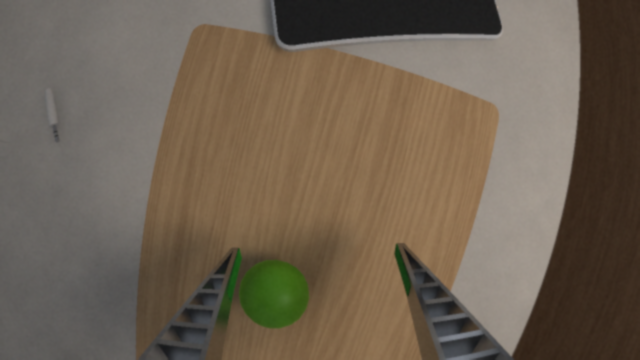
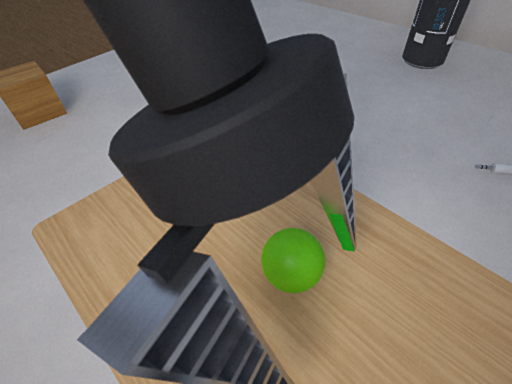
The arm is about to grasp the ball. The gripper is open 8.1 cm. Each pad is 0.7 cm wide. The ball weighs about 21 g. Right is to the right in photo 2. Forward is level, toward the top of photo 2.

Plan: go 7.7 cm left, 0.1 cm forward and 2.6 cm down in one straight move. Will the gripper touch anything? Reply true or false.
true
